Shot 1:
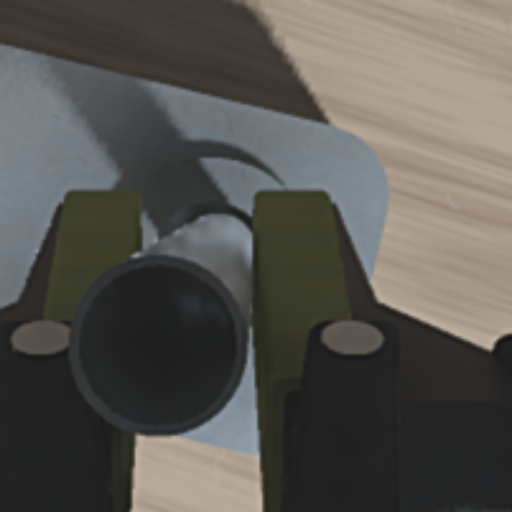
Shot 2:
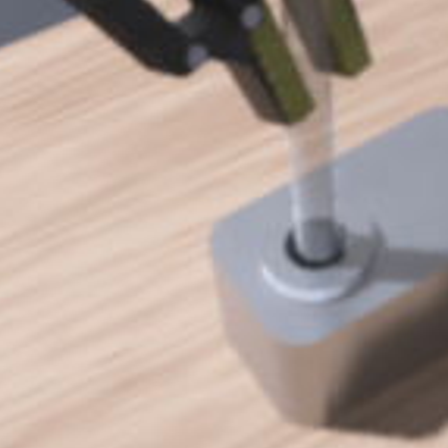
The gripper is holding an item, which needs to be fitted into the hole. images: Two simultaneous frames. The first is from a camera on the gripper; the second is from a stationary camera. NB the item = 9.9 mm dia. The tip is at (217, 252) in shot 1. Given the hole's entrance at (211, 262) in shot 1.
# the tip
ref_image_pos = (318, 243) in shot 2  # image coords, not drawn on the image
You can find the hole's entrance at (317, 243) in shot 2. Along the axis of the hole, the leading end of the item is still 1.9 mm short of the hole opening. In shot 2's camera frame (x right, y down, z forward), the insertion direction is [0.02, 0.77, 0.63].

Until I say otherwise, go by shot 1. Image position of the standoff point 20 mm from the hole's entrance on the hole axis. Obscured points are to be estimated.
(213, 274)
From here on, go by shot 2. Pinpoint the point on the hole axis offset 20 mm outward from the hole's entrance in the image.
(310, 188)
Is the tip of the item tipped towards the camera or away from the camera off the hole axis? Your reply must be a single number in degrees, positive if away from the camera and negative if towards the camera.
-1
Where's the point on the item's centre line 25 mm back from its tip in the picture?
(314, 171)
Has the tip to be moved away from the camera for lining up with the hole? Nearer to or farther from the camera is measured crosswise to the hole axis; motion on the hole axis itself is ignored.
yes
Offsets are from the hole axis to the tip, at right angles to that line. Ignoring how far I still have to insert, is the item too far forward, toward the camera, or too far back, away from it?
It's too far forward.
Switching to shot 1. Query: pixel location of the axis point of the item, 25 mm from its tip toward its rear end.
(211, 262)
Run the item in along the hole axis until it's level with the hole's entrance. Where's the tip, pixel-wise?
(217, 251)
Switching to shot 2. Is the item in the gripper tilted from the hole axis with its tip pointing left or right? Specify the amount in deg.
2 deg left
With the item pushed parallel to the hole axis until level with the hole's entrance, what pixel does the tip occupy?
(319, 248)
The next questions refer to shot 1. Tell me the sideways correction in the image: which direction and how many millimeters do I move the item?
Left, 1 mm
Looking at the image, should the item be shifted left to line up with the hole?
Yes
